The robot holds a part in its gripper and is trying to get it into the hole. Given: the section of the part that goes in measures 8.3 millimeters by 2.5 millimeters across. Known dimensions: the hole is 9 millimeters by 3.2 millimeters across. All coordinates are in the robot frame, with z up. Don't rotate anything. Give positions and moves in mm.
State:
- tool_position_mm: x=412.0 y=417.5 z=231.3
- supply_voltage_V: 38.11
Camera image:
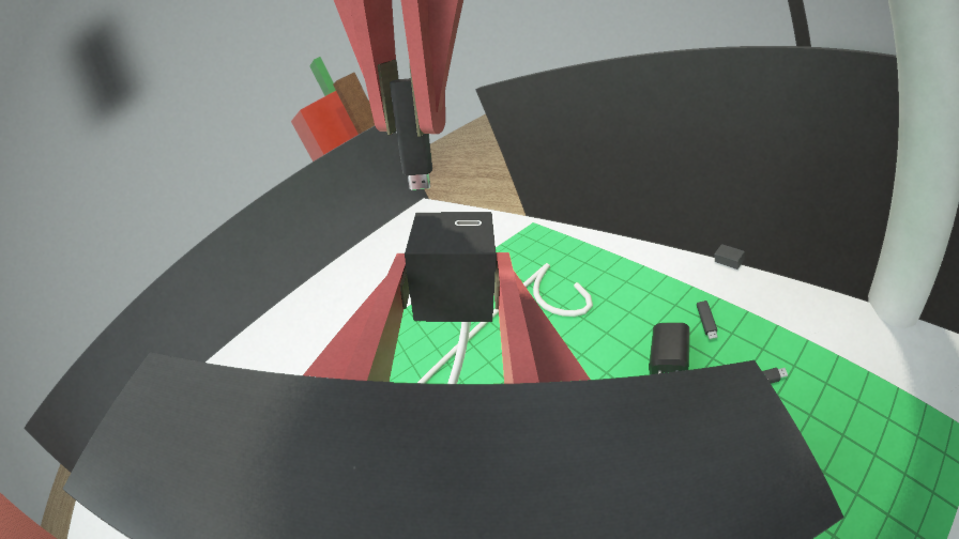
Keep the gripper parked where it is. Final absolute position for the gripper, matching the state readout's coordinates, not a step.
x=412.0 y=417.5 z=231.3

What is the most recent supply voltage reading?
38.11 V
